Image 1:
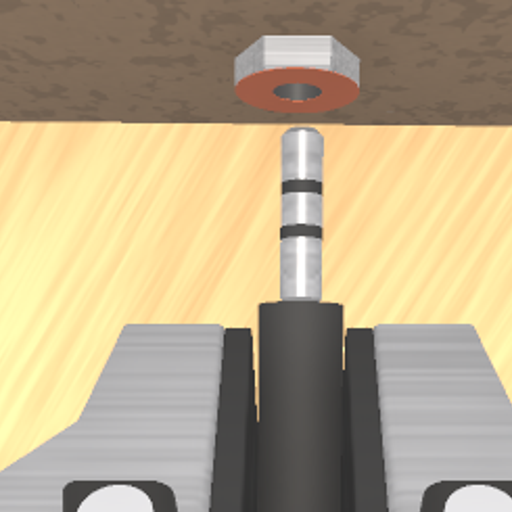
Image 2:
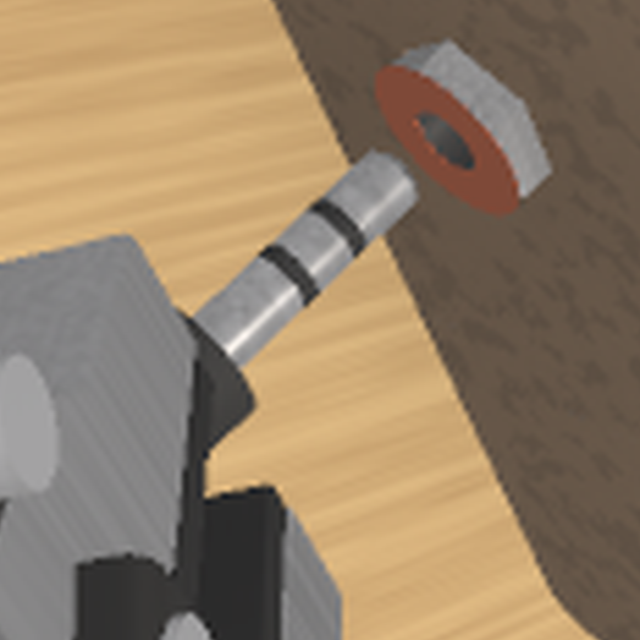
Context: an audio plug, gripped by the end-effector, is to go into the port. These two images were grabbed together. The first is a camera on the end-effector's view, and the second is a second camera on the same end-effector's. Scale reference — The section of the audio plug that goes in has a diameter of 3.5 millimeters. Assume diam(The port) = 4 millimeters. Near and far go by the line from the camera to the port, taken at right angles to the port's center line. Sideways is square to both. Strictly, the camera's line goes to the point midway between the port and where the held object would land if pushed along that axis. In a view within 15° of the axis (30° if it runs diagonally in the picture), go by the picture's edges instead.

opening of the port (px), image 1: (297, 91)
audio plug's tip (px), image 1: (302, 130)
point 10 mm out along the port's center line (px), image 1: (296, 221)
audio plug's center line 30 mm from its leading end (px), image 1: (299, 492)
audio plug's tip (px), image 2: (398, 171)
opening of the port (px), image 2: (446, 140)
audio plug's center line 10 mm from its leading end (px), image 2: (260, 300)
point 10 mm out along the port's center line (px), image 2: (310, 269)
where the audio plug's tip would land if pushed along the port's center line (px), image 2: (432, 138)
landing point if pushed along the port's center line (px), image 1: (302, 97)
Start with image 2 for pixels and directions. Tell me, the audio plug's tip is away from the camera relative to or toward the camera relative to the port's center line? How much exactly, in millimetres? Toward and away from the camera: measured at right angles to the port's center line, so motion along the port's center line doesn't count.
away, 1.2 mm
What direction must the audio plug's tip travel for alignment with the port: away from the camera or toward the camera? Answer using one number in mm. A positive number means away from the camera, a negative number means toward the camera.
-1.2
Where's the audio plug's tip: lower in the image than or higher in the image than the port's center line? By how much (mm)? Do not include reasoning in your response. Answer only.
higher, 0.6 mm
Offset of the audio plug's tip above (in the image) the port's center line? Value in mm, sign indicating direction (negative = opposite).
0.6
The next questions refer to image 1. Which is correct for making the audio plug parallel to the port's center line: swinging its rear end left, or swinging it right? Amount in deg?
0 deg
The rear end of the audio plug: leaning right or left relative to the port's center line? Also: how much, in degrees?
0 deg
